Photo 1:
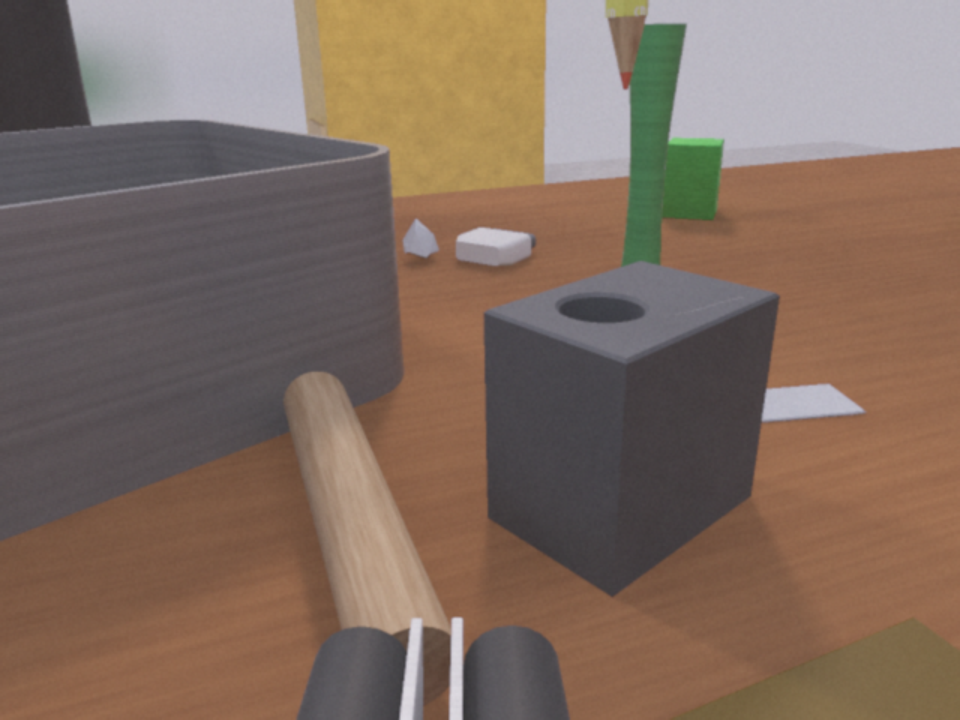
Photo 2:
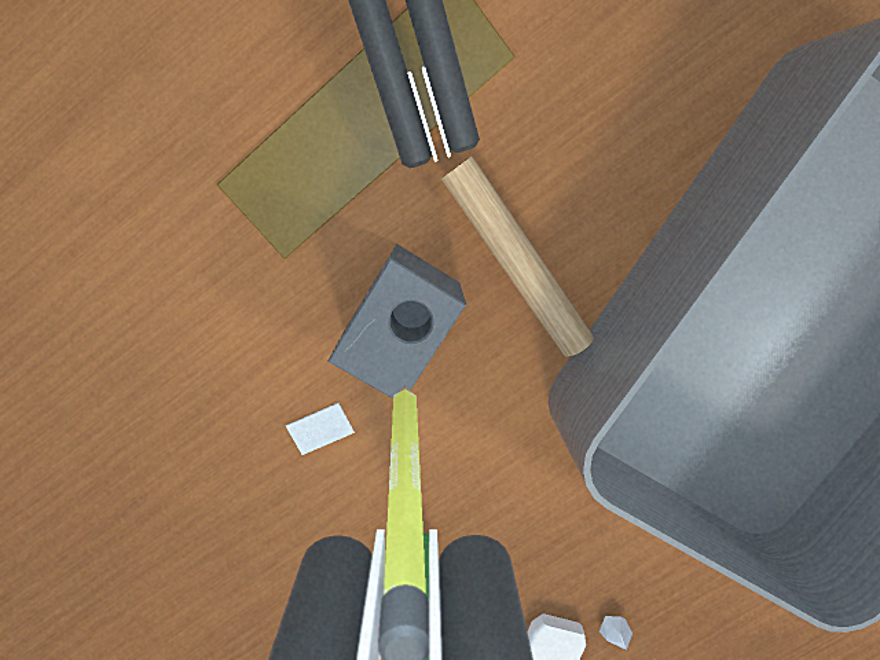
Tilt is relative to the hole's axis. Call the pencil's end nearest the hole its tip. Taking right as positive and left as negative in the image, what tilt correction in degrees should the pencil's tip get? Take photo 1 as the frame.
-2.0°

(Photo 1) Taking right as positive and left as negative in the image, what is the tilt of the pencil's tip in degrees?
2.0°

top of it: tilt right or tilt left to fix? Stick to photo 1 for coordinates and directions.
right

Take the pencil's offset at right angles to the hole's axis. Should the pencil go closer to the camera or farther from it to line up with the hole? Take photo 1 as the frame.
Closer

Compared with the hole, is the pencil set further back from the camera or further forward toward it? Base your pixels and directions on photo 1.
Further back

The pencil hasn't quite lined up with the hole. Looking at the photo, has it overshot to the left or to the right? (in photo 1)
It has overshot to the right.

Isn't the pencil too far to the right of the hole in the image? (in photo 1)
Yes

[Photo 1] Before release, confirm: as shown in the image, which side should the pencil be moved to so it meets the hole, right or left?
Left
